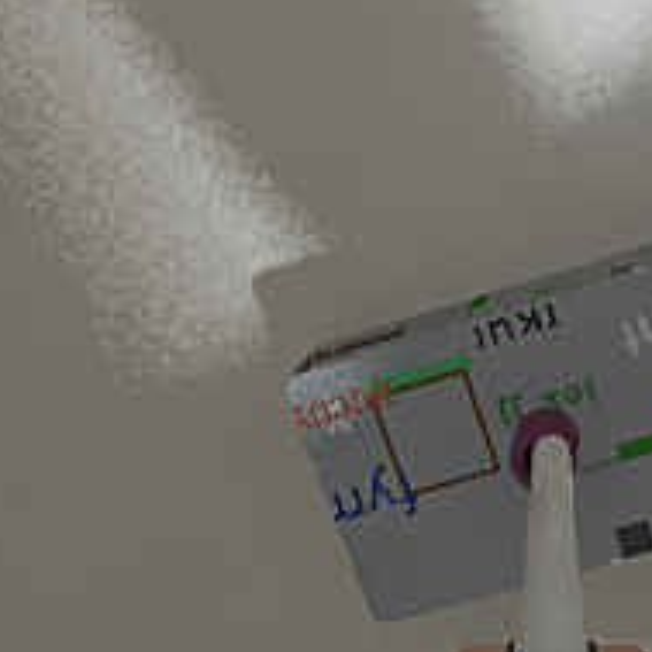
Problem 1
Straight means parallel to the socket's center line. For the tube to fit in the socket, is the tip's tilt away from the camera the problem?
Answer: Yes

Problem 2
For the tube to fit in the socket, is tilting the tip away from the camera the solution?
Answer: No

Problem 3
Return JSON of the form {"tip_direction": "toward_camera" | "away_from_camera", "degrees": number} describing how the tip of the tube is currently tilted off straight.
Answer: {"tip_direction": "away_from_camera", "degrees": 9}

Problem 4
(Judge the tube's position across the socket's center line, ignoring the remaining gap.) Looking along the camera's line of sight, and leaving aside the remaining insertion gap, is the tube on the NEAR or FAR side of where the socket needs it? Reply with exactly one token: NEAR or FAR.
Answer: NEAR

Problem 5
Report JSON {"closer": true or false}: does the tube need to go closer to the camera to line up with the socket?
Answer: {"closer": false}

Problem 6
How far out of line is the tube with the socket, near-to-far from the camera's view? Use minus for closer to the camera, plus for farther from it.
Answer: -2.0 mm

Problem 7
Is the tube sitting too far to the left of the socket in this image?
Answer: No

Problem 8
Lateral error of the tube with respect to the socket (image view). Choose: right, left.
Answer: Right

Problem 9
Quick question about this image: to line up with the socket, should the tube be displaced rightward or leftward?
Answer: It should be displaced leftward.
